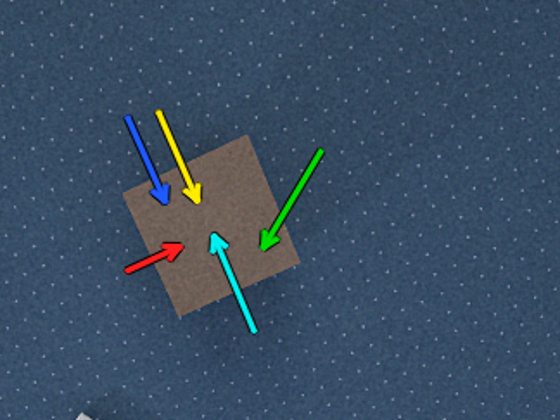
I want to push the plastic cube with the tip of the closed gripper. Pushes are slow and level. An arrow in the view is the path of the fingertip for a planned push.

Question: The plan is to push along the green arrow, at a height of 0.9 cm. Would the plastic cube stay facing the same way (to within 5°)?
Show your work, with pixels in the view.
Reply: The push goes from (320, 151) to (263, 247).
In the view, it goes mostly down.
The center of mass is at (211, 229).
The push's line passes right of the center of mass.
Pushing down, right of the center of mass, turns it clockwise.
Answer: No
